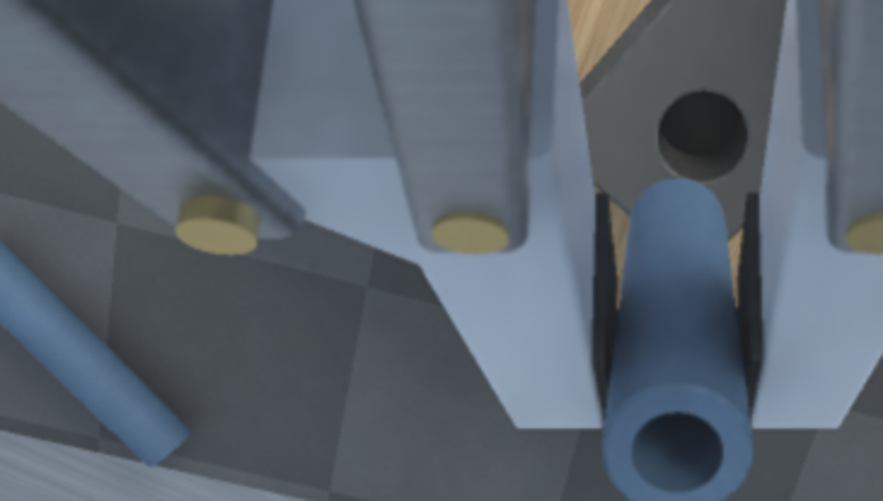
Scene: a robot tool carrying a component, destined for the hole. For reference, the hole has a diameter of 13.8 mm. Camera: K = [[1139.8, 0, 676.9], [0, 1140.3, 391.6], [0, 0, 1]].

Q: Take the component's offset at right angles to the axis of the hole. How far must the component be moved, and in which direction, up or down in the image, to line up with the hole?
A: 3.7 mm up
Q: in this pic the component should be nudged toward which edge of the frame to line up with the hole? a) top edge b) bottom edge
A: a
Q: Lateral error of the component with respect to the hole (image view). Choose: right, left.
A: Left
